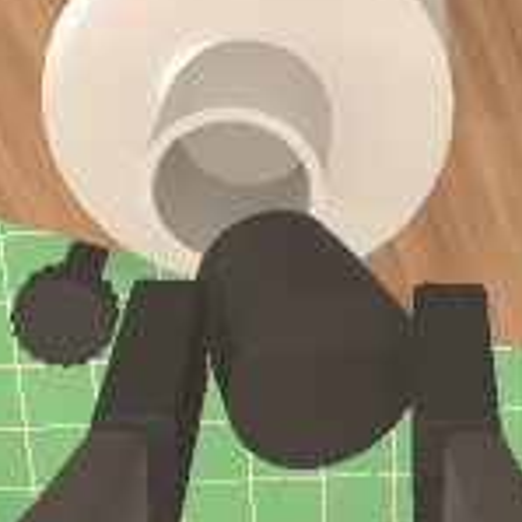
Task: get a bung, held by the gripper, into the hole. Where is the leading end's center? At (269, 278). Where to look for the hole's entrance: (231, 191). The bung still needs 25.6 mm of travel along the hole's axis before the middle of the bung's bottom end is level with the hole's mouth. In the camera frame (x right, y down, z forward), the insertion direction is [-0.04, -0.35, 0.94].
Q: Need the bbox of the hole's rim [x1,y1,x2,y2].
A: [152, 120, 310, 260]

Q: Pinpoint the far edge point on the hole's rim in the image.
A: (220, 259)

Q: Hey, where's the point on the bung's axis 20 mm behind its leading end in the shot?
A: (318, 364)

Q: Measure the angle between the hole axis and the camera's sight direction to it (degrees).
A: 29°

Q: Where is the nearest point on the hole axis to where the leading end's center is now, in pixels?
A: (211, 288)

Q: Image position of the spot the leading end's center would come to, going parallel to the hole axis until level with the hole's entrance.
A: (283, 182)

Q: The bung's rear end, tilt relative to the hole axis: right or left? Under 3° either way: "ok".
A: Right

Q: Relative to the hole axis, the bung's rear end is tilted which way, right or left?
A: Right

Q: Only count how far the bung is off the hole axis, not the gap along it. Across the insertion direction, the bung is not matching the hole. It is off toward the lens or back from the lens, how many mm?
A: Toward the lens, 2.7 mm.
